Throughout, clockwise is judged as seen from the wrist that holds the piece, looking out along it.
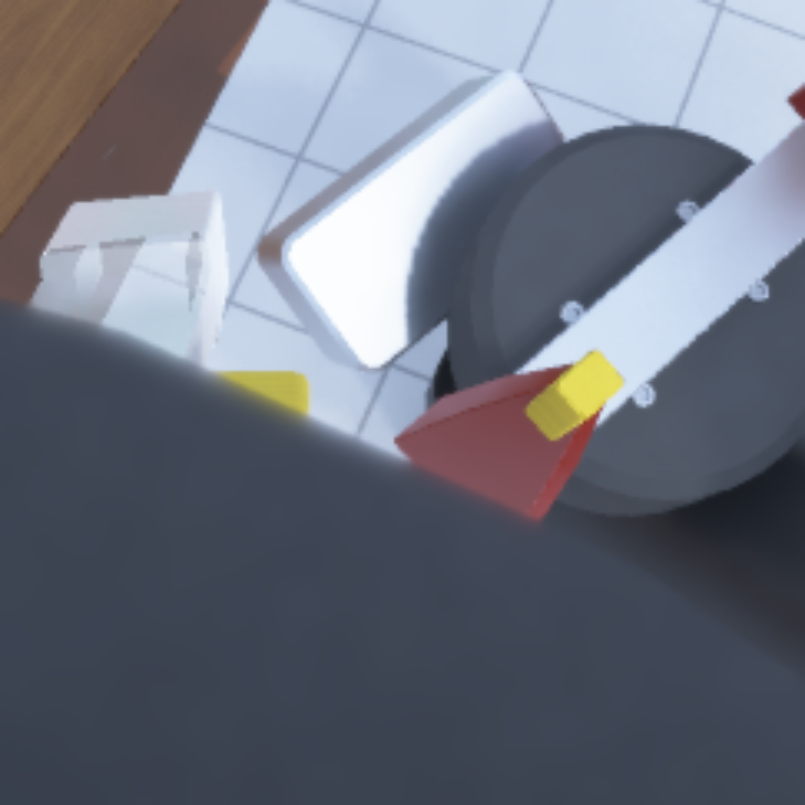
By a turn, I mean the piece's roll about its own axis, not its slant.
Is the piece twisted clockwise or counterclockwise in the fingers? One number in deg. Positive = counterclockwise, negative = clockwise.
+5.9
